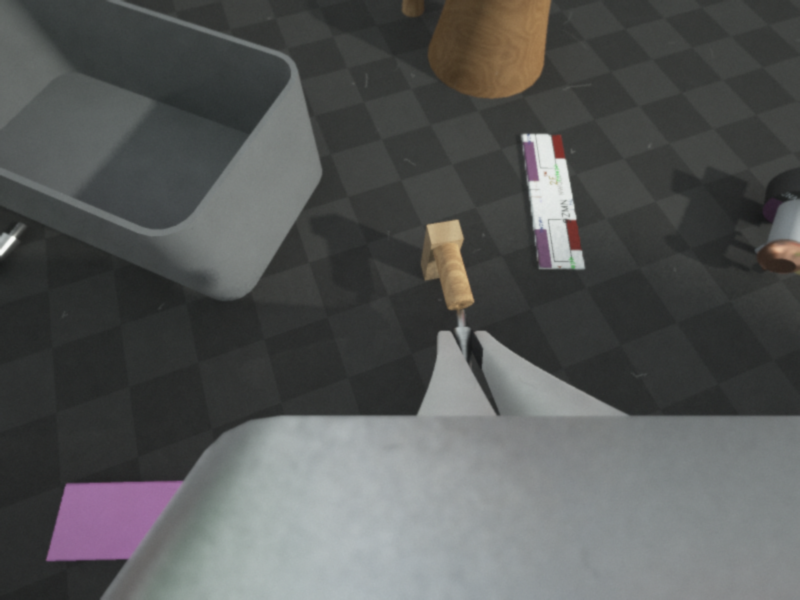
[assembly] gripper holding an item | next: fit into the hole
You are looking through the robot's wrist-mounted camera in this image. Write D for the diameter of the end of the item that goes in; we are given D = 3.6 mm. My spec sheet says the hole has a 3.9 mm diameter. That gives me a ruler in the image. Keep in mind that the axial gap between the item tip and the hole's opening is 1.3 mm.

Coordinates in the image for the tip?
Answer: x=460, y=310
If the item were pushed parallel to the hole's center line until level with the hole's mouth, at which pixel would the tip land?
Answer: x=459, y=307
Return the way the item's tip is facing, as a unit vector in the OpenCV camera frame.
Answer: [0.00, -0.92, 0.39]
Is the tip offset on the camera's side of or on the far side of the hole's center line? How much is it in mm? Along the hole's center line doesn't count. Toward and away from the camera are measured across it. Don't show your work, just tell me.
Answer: 3 mm to the far side
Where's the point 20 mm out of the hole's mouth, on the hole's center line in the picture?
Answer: x=473, y=354
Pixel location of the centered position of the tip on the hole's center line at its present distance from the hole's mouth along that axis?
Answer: x=461, y=308
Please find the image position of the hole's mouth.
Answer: x=460, y=305
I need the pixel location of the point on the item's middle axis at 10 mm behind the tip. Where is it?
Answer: x=462, y=334
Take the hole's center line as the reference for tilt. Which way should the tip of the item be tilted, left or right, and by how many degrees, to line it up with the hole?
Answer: Left, 10.0 degrees
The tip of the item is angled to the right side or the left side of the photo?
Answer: It is angled to the right side.
